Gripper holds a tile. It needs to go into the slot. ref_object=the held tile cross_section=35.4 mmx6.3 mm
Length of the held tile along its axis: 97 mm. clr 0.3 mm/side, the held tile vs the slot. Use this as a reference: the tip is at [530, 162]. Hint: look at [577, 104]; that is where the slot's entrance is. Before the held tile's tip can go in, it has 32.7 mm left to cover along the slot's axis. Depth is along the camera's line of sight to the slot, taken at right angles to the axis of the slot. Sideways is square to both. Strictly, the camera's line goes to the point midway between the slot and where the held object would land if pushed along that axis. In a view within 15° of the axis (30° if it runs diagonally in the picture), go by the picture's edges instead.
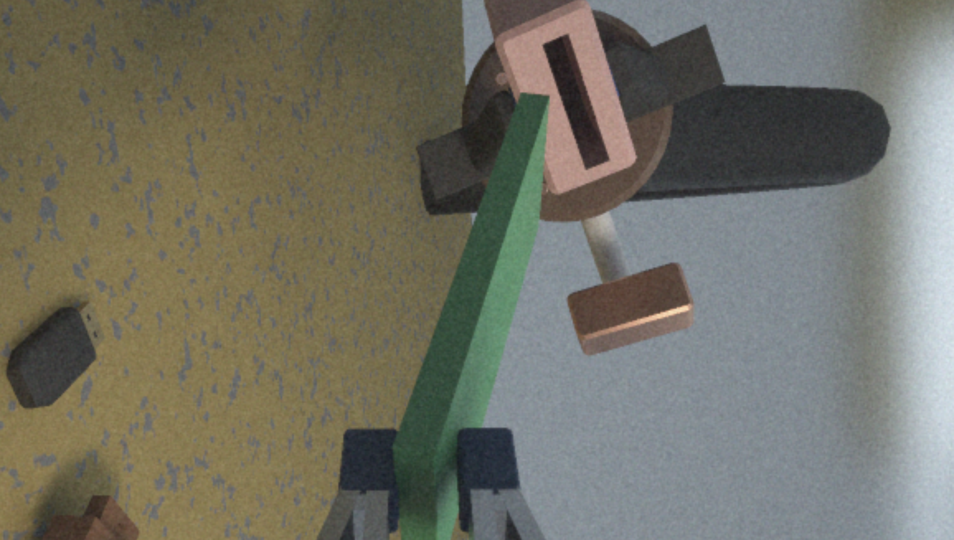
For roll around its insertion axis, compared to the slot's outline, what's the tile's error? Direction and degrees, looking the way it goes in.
Clockwise 23°
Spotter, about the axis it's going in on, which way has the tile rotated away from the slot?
Clockwise
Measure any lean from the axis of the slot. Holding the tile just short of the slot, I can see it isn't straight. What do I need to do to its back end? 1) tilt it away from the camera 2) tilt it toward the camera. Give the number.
2
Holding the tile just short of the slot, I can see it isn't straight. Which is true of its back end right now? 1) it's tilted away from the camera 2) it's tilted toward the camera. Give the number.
1
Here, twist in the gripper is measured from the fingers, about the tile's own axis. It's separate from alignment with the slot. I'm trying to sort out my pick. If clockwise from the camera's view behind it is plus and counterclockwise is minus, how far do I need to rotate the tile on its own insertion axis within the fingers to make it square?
2°
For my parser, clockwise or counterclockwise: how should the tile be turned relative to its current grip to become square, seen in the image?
clockwise
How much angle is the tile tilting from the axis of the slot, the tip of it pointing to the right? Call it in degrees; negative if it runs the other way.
20
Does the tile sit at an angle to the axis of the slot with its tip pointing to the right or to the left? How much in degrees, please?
20° right
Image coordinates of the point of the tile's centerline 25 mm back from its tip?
[508, 231]
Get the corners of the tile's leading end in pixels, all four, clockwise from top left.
[521, 91], [550, 94], [538, 225], [513, 222]
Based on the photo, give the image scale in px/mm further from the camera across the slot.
3.7
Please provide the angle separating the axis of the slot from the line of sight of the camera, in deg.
20
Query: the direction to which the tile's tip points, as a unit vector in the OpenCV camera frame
[0.27, -0.72, 0.64]
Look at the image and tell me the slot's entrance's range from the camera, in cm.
23.5 cm
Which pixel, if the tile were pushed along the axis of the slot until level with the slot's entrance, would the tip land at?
[517, 115]
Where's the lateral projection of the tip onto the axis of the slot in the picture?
[598, 150]
